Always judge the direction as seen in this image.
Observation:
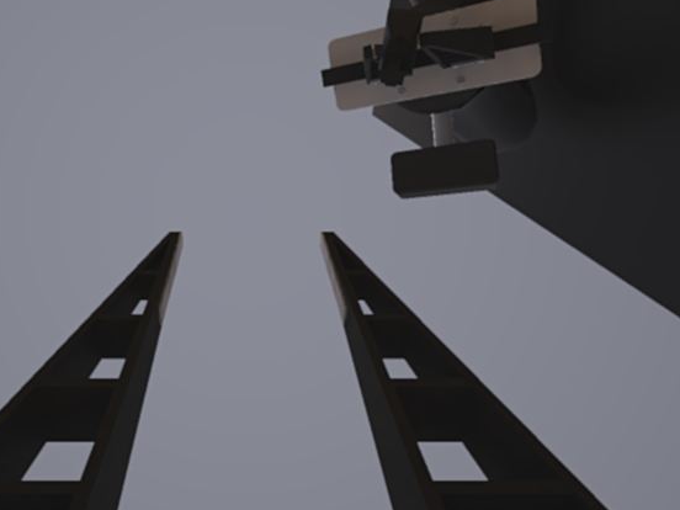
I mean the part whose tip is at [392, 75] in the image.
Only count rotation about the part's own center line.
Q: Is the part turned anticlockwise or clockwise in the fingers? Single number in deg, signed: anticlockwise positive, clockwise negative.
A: -19.5
